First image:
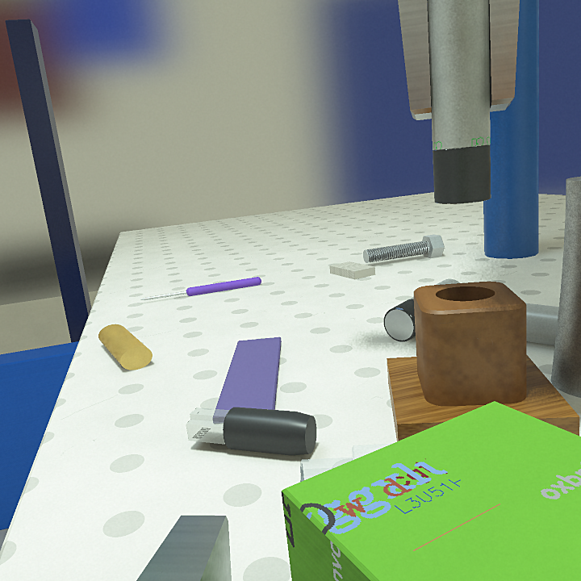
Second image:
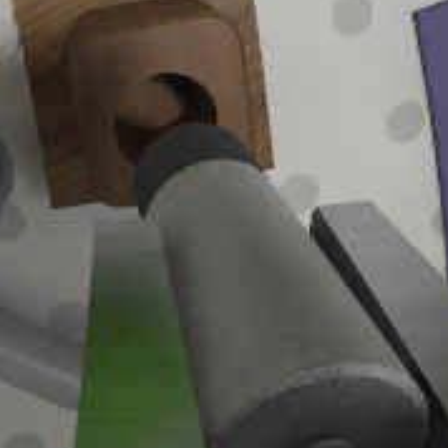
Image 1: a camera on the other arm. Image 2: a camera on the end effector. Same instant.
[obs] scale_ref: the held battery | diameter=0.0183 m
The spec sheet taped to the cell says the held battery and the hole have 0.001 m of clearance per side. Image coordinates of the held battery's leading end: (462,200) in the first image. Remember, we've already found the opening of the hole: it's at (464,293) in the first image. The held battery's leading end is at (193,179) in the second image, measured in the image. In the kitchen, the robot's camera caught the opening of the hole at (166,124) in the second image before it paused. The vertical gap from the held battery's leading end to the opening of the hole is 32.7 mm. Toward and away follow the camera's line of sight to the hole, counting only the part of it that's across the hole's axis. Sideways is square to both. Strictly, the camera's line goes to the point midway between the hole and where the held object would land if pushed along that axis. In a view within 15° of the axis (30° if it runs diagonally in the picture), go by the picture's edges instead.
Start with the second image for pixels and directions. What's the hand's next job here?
It's lined up and straight, so slide it straight in.
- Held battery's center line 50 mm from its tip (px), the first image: (458,43)
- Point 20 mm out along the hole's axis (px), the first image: (463,237)
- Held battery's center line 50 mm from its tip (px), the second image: (273,360)
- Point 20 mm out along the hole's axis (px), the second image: (181,156)
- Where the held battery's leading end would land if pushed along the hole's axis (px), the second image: (166,121)
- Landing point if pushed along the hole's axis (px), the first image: (464,293)
